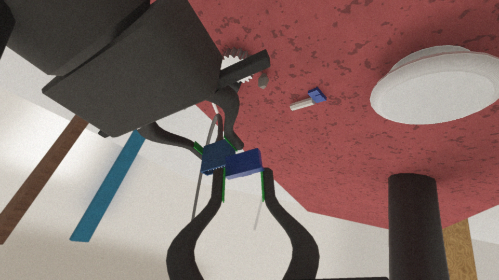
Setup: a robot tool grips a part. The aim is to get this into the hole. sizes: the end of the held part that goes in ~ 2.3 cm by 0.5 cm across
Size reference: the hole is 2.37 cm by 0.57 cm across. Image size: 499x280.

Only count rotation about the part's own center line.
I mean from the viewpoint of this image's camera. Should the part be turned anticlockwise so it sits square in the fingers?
No
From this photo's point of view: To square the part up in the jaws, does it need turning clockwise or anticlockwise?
Clockwise
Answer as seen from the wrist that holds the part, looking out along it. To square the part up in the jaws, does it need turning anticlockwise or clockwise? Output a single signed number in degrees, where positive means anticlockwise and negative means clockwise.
-24
